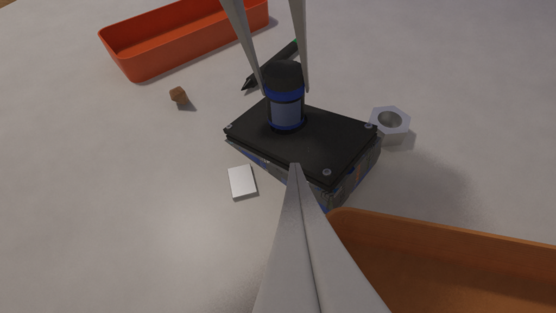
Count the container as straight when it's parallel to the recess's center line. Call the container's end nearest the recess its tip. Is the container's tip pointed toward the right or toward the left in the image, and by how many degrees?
Toward the left, 10°

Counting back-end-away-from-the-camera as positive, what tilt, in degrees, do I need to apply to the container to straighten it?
3 degrees

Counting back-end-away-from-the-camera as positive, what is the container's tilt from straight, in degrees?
-3 degrees

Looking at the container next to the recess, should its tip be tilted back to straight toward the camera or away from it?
Its tip should be tilted back toward the camera.

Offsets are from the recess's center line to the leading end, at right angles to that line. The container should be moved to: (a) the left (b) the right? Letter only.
b

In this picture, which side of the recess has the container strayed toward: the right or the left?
It has strayed toward the left.
